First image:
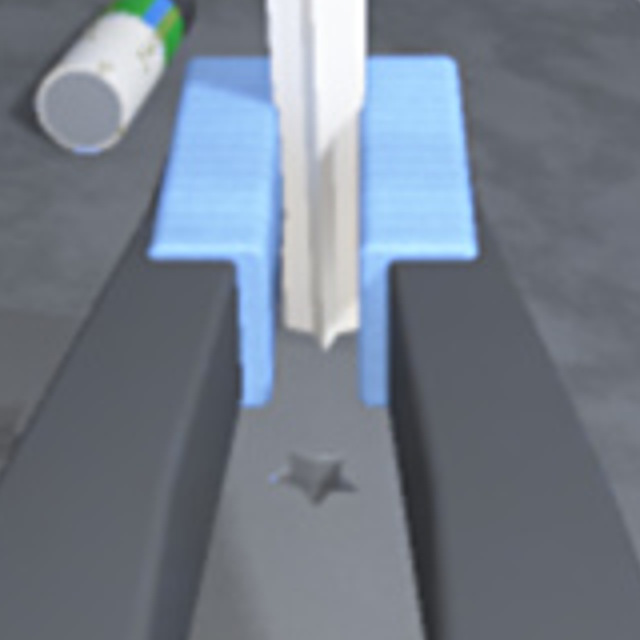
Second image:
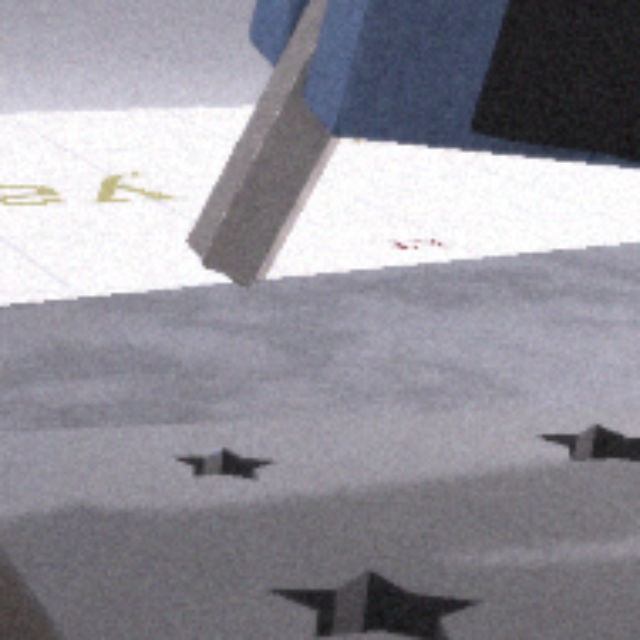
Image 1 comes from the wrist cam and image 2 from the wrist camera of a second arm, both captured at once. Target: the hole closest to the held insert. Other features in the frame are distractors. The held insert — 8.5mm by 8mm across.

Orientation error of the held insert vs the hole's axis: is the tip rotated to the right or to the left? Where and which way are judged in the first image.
right
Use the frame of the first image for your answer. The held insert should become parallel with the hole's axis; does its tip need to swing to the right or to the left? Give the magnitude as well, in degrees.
7° left
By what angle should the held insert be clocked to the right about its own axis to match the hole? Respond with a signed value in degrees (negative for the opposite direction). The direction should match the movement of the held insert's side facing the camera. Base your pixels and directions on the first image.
0
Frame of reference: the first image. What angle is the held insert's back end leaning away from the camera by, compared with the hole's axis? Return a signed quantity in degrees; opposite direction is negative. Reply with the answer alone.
-23
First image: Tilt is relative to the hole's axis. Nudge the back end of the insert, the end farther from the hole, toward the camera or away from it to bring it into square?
Away from it
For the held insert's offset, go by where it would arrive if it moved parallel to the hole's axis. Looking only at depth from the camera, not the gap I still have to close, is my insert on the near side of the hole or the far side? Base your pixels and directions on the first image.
It's on the far side.
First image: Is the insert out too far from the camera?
Yes
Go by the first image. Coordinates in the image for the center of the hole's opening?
(315,475)
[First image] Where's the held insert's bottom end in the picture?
(325,320)
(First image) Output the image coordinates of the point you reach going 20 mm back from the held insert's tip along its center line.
(321,203)
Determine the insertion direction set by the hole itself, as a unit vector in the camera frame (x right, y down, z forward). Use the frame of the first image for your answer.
[-0.17, 0.89, 0.42]
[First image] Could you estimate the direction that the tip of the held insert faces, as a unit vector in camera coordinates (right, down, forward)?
[0.00, 0.68, 0.73]
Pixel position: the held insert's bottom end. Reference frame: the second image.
(222,269)
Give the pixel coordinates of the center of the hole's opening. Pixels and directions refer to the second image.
(223,464)
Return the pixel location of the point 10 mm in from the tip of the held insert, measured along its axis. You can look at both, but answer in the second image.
(274,171)
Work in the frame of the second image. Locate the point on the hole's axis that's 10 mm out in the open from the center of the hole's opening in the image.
(231,364)
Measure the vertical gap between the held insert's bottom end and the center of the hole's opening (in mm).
20
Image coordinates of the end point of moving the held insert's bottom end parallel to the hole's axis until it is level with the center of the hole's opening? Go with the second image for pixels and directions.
(206,471)
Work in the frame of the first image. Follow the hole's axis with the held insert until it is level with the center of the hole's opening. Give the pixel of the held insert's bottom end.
(298,460)
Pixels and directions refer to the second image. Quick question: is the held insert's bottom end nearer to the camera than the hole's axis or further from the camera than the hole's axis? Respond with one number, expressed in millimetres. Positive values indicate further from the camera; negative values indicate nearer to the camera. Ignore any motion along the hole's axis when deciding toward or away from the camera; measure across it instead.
-3
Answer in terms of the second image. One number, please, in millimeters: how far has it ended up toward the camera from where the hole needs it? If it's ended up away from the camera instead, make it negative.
+3 mm
